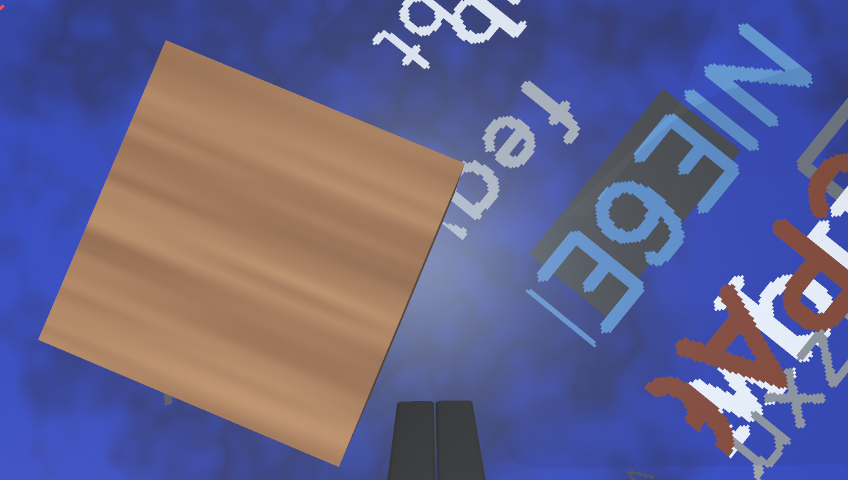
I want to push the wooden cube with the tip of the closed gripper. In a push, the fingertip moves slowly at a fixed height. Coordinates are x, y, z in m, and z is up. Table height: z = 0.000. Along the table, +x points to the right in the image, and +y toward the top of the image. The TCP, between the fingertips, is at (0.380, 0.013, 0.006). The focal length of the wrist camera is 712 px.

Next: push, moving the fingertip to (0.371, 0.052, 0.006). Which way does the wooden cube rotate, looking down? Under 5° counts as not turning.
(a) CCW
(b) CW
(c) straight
a

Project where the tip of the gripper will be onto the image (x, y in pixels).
(384, 188)

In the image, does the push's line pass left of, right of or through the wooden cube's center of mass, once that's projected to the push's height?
Right of it
